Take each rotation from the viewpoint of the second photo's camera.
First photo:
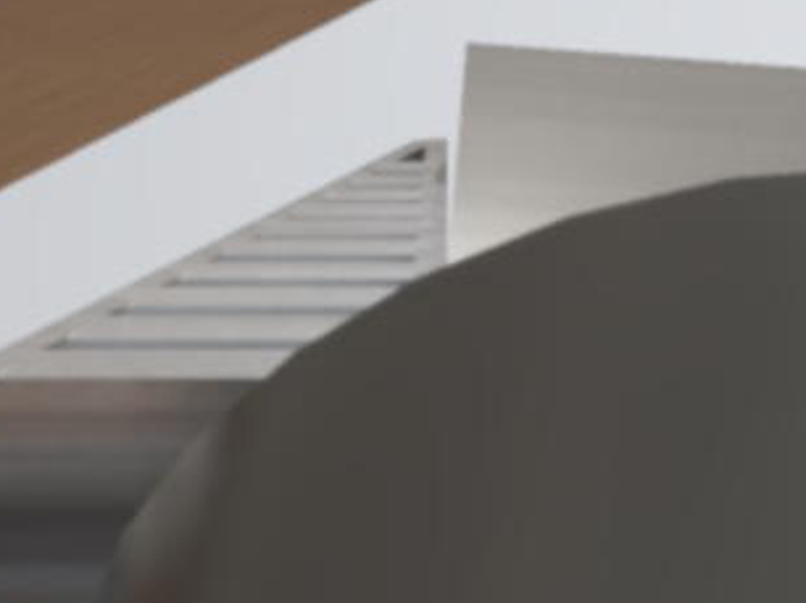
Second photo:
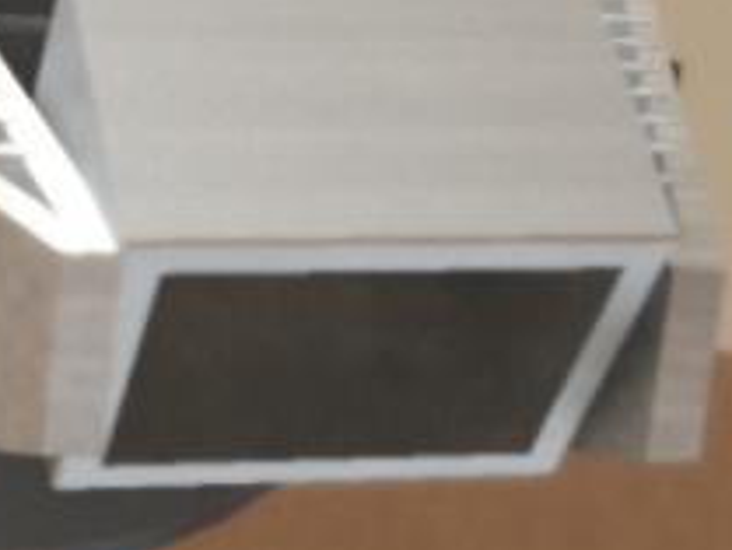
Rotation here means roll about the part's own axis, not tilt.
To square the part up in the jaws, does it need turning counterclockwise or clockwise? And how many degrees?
Clockwise, 5°
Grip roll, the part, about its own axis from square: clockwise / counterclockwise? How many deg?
Counterclockwise, 5°
